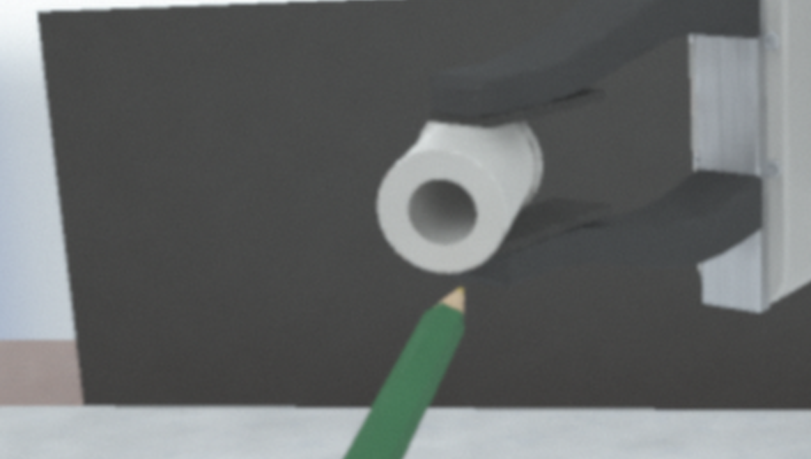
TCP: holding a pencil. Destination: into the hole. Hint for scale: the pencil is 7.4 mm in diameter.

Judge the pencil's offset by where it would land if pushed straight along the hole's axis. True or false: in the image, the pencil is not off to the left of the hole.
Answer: True
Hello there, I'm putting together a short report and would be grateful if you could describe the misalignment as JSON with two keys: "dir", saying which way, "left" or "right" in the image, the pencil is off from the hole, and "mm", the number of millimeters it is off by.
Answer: {"dir": "right", "mm": 2.2}
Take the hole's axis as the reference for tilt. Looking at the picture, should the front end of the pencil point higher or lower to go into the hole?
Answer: lower
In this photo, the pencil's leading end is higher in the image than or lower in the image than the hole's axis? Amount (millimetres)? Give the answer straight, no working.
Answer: Lower, 15.0 mm
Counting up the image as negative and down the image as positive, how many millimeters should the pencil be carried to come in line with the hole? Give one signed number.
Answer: -15.0 mm
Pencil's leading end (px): [461, 289]
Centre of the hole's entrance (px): [442, 212]
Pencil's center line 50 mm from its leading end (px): [408, 392]
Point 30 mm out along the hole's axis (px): [409, 256]
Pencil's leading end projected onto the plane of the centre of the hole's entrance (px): [461, 288]
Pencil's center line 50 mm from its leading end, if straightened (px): [407, 384]
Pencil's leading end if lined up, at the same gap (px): [442, 212]
